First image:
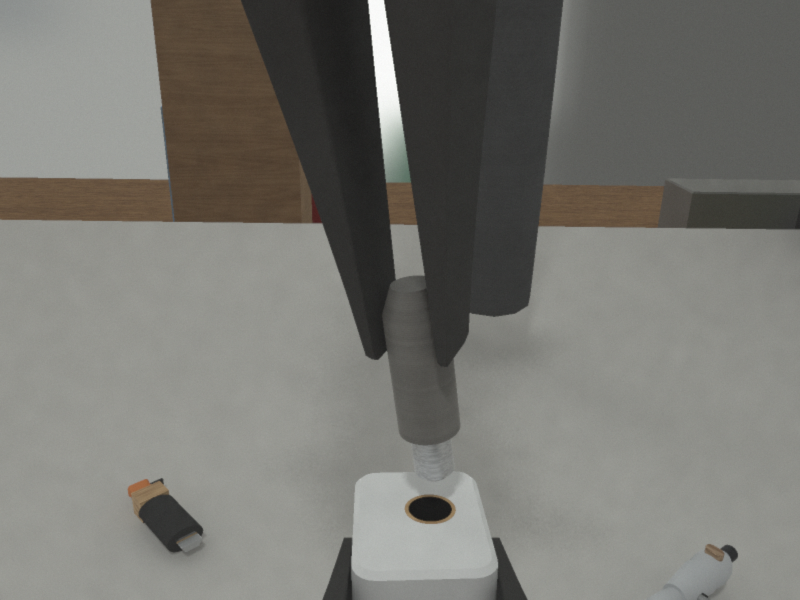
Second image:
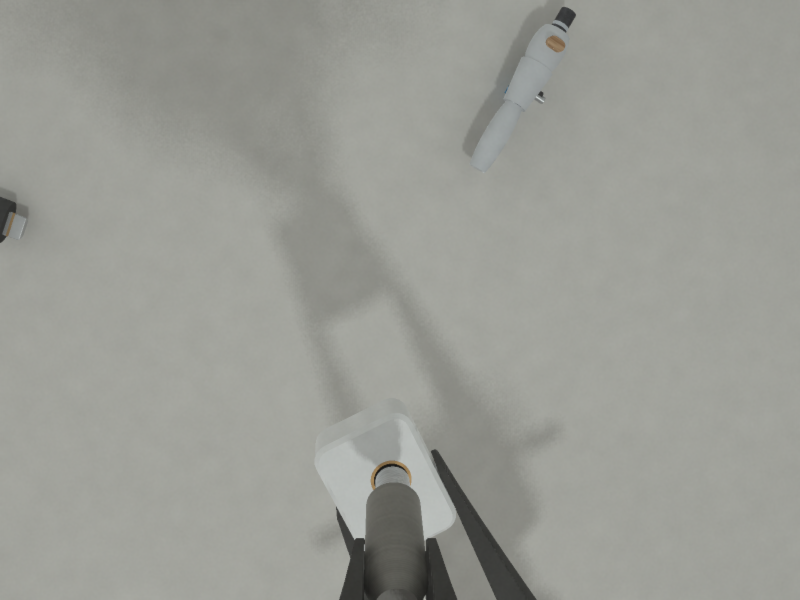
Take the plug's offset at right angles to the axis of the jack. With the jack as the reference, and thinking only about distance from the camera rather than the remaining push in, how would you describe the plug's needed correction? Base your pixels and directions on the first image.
Closer to the camera

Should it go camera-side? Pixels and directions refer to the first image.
Yes.

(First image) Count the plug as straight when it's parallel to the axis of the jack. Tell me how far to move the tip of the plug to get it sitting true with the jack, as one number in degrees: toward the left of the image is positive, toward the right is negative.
7°

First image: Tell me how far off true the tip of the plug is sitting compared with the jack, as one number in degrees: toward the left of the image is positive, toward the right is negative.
-7°

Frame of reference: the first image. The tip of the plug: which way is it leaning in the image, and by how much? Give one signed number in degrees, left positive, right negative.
-7°

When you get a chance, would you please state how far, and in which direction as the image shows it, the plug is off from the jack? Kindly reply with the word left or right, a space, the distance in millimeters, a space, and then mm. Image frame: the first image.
right 1.1 mm

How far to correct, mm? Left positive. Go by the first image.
1.1 mm

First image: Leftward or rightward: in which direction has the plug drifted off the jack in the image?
Rightward

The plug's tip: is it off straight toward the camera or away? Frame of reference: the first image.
Away, by 7°.
